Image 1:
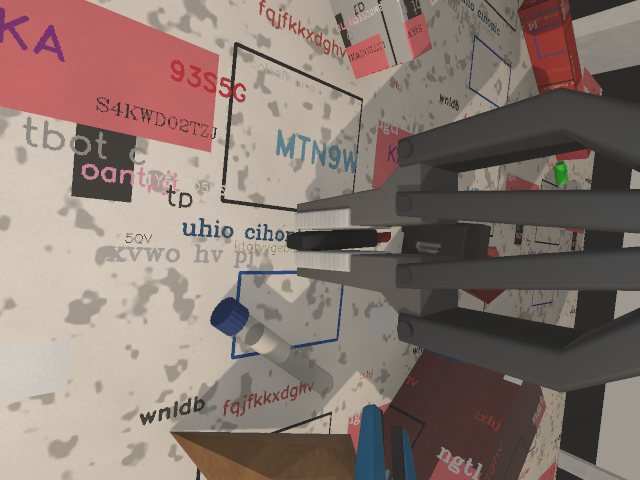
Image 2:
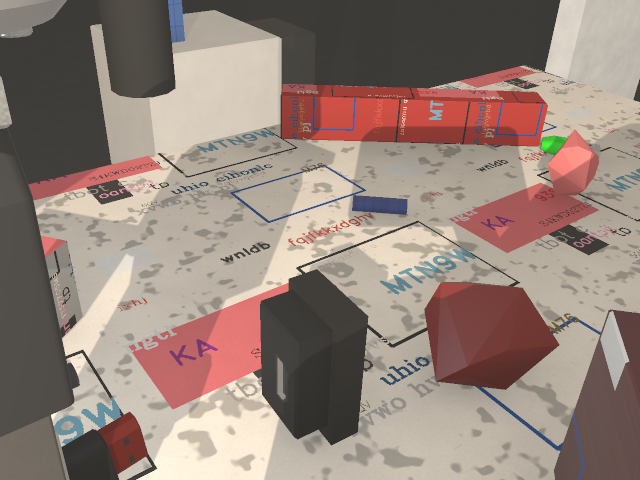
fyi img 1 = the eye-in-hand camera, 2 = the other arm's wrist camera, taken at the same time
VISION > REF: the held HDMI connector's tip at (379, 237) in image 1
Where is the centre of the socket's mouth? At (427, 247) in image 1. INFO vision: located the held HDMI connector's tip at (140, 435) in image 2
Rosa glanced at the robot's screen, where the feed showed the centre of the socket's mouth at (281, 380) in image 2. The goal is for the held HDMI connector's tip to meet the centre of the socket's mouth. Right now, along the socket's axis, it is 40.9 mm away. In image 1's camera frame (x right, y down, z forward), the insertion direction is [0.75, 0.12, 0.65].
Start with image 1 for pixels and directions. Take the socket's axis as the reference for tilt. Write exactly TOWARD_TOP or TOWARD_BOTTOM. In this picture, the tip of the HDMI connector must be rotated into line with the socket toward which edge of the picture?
TOWARD_BOTTOM
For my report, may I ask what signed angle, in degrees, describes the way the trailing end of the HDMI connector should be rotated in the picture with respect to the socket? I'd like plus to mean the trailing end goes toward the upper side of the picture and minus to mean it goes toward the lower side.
+10°
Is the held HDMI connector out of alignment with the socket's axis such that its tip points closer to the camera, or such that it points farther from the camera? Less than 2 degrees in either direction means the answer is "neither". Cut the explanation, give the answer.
closer
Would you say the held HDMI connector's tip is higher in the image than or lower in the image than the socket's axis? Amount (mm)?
0.5 mm higher
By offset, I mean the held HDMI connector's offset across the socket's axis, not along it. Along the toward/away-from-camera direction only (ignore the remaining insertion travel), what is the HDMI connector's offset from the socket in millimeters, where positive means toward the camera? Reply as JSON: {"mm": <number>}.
{"mm": 0.9}
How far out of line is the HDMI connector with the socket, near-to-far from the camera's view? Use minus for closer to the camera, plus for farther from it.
-0.9 mm
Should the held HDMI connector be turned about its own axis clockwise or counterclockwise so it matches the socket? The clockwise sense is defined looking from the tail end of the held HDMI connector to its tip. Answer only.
clockwise
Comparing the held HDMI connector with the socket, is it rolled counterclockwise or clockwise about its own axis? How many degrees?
5 degrees counterclockwise
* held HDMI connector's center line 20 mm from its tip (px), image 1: (346, 238)
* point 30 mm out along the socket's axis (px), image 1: (392, 240)
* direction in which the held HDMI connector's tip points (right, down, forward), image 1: [0.80, -0.04, 0.60]
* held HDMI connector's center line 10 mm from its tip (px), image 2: (103, 458)
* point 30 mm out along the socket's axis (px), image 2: (181, 422)
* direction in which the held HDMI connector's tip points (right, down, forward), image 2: [0.74, -0.38, 0.55]
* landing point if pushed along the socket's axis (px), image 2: (280, 377)
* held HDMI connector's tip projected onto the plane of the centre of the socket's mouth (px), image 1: (429, 246)
